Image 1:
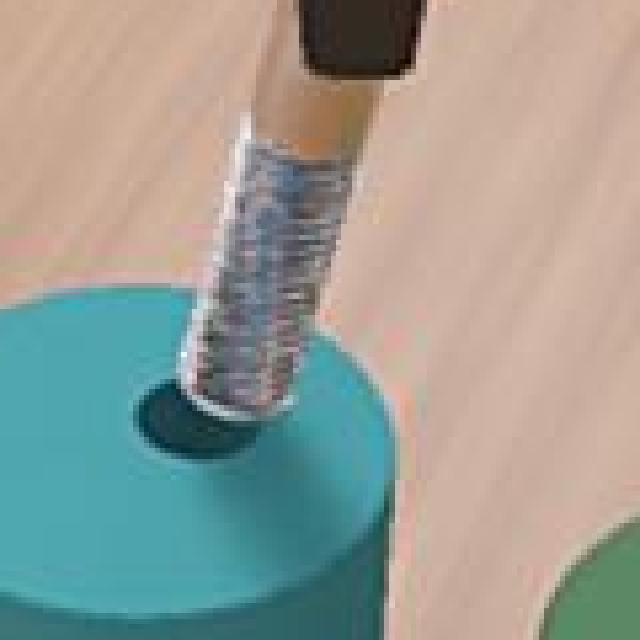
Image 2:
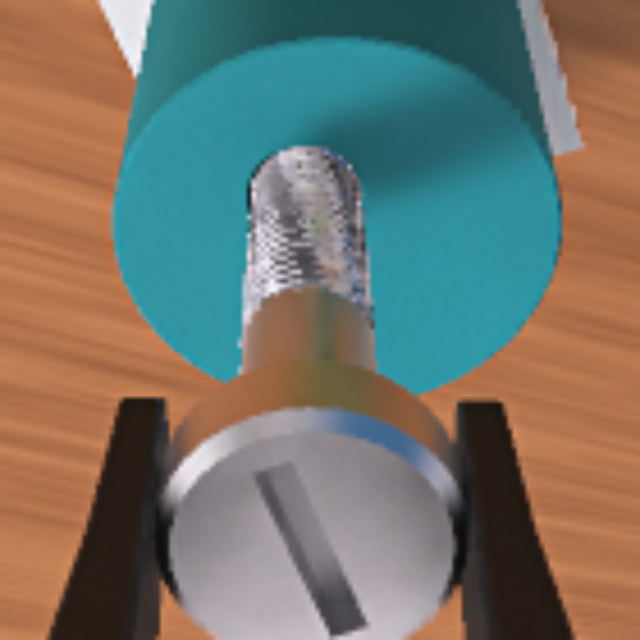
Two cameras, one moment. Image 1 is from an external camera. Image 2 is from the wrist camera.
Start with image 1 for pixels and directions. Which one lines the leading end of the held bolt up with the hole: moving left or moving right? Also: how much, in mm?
3.4 mm left
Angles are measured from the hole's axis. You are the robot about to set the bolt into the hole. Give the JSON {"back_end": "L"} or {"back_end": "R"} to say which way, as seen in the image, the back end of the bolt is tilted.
{"back_end": "R"}
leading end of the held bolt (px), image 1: (235, 383)
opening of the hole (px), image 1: (200, 417)
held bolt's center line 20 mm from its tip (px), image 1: (277, 234)
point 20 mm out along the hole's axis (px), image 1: (202, 265)
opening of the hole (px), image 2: (305, 196)
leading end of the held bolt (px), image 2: (306, 194)
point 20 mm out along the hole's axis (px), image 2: (304, 307)
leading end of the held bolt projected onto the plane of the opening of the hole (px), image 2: (306, 170)
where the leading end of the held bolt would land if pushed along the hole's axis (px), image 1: (234, 418)
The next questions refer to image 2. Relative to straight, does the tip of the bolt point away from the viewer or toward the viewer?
away
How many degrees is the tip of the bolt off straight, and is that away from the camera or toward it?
11°, away from the camera
